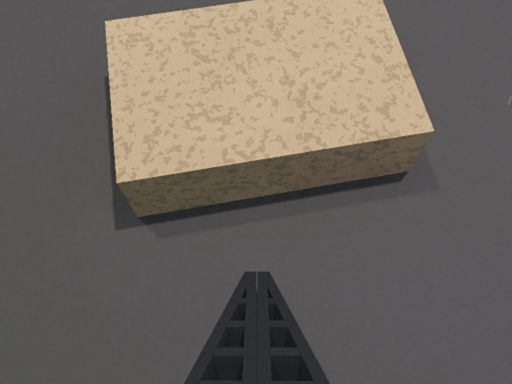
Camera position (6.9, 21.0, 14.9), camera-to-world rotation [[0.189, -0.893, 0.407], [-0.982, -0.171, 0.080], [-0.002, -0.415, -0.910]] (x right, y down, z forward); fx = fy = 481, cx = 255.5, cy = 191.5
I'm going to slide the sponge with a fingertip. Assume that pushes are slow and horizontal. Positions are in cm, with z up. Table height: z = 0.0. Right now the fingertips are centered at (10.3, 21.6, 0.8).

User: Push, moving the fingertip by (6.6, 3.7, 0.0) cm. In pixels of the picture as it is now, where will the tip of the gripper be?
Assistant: (188, 86)

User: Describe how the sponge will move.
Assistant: It slides, and turns clockwise by about 40° (seen from above).

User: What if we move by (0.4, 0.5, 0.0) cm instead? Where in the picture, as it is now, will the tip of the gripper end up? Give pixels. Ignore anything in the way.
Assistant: (244, 269)

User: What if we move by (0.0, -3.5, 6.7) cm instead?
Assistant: (469, 226)

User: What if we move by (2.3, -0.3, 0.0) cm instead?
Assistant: (280, 214)
